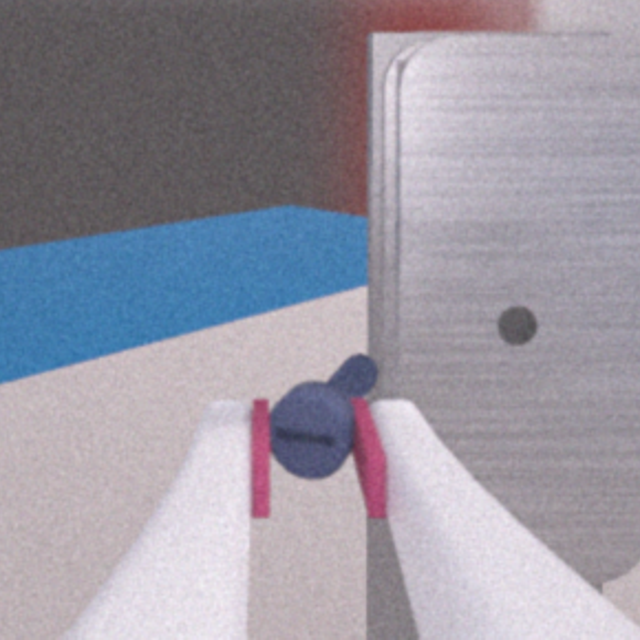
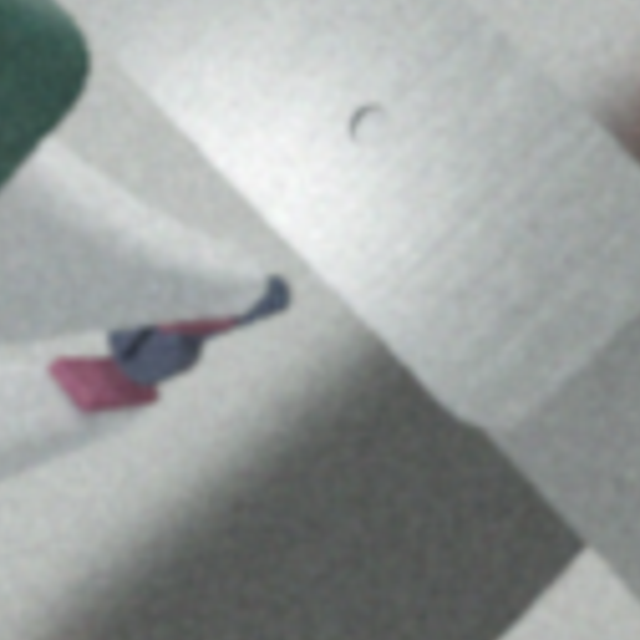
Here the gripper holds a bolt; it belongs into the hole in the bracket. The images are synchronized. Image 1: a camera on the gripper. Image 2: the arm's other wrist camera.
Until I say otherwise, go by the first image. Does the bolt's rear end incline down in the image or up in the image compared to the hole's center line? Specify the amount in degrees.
Up, 3 degrees

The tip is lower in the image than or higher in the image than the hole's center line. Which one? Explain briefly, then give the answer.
Tip at (361, 371), hole at (517, 325)
Gap along the axis ≈ 1.1 mm
Pushed straight in, it lands at (360, 368)
Its miss has a component of 42.9 px down in the image
Scale that way ≈ 6.03 px/mm
Offset = 42.9 / 6.03 = 7.1 mm
Final answer: Lower

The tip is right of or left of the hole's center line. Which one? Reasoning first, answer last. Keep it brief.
Tip at (361, 371), hole at (517, 325)
Gap along the axis ≈ 1.1 mm
Pushed straight in, it lands at (360, 368)
Its miss has a component of 156.6 px left
Scale that way ≈ 6.11 px/mm
Offset = 156.6 / 6.11 = 25.6 mm
Final answer: Left
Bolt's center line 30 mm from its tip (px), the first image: (309, 433)
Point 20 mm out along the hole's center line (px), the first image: (559, 367)
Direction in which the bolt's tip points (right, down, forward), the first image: [0.33, 0.01, 0.94]
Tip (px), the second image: (275, 293)
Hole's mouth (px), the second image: (371, 127)
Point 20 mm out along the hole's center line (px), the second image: (340, 106)
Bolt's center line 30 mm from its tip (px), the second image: (146, 339)
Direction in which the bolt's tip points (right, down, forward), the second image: [0.58, -0.22, 0.78]
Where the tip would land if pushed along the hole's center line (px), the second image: (277, 293)
